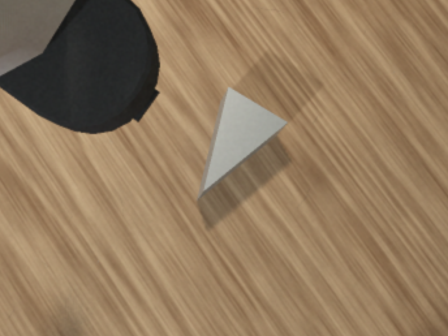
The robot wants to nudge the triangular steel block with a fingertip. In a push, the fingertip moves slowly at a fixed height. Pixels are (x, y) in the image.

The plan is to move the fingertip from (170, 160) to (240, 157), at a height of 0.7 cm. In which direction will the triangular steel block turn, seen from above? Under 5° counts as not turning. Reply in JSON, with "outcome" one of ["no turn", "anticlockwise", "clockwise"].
{"outcome": "anticlockwise"}

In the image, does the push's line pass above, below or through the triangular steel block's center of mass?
Below it

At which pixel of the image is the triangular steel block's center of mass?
(235, 139)

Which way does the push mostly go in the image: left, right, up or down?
right
